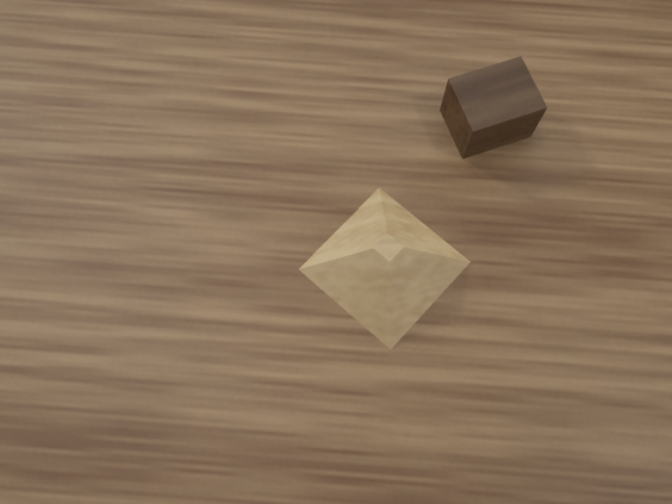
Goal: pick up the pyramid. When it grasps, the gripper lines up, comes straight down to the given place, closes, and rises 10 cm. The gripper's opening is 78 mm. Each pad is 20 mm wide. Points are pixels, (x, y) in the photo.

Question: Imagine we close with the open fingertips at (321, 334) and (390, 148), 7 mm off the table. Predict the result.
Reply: It slips out of the fingers as they lift.
